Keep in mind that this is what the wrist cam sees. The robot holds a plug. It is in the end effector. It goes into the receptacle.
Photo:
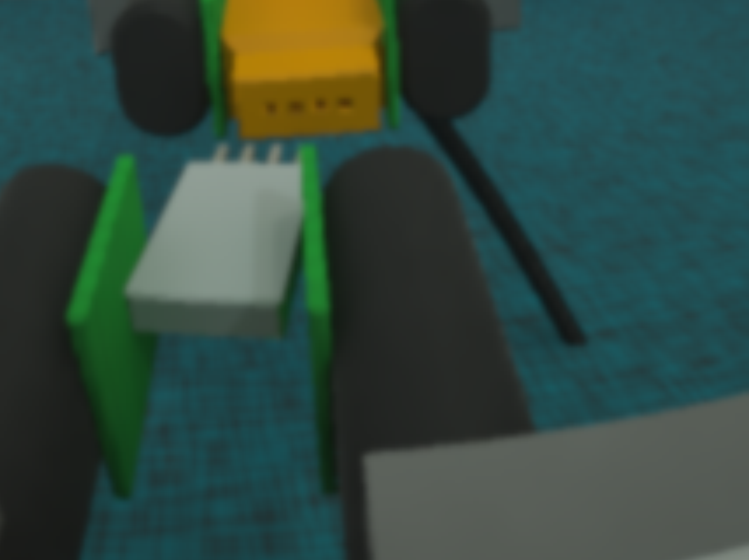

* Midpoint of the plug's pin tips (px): (264,148)
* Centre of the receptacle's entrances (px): (308,106)
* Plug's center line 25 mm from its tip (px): (205,311)
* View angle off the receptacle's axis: 25.1°
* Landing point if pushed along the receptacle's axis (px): (265,110)
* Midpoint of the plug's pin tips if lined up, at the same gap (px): (310,145)
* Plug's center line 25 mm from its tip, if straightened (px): (259,311)

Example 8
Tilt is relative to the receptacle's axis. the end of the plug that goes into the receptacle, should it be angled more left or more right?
left

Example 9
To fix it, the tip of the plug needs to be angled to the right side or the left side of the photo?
It needs to be angled to the left side.

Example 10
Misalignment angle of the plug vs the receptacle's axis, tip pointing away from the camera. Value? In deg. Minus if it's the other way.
-0.5
